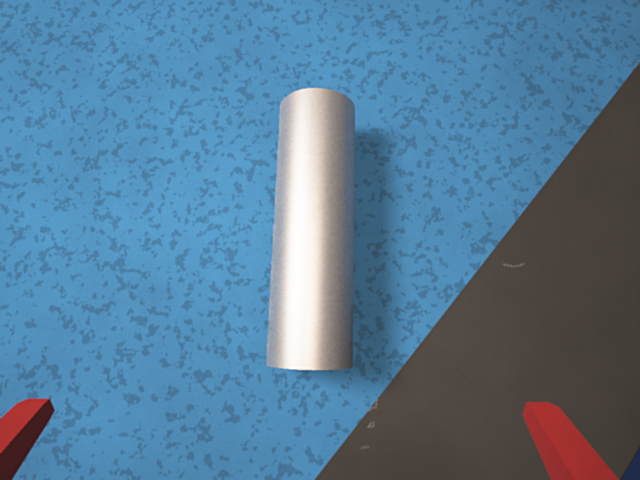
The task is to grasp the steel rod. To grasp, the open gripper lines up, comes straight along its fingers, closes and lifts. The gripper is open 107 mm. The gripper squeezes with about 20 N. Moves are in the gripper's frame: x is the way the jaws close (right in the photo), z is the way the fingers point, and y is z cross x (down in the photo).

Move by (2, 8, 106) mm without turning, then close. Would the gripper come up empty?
No.
